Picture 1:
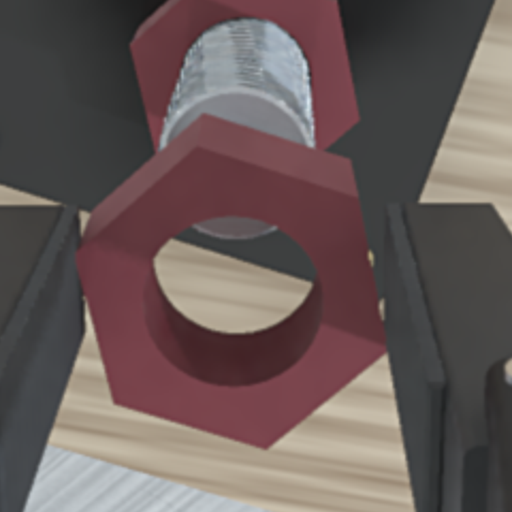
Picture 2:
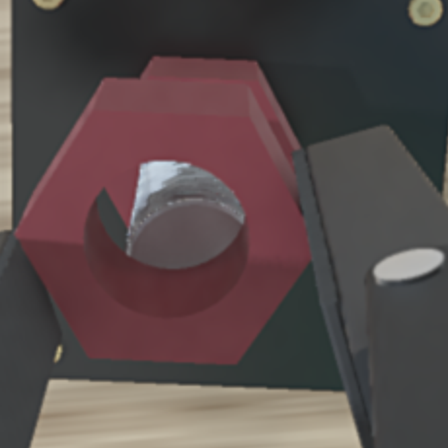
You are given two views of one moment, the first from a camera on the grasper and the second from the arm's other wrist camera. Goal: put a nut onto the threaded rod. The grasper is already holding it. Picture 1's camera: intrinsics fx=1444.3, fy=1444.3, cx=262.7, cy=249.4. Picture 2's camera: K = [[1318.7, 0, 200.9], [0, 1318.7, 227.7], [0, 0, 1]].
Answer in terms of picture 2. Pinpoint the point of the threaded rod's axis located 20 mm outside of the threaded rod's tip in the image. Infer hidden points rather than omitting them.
(191, 340)
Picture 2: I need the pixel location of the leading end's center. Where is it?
(172, 197)
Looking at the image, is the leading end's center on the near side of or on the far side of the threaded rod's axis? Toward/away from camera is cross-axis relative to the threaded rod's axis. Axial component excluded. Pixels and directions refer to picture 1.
Far side
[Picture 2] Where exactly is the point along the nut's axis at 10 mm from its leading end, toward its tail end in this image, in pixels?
(168, 229)
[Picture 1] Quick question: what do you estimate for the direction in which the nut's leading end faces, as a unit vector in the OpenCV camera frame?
[0.00, -0.31, 0.95]
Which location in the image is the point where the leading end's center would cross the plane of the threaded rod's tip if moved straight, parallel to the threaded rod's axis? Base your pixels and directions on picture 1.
(236, 251)
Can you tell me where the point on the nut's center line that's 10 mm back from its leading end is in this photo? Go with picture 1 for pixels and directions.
(233, 290)
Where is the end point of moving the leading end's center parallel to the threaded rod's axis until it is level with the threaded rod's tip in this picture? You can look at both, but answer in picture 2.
(172, 193)
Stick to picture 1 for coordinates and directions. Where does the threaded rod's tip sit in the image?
(236, 165)
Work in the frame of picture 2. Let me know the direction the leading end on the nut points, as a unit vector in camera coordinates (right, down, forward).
[0.02, -0.33, 0.94]
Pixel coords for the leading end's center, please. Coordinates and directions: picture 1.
(236, 255)
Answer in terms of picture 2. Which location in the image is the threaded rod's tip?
(194, 267)
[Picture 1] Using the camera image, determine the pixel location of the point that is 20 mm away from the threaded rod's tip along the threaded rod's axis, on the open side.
(228, 228)
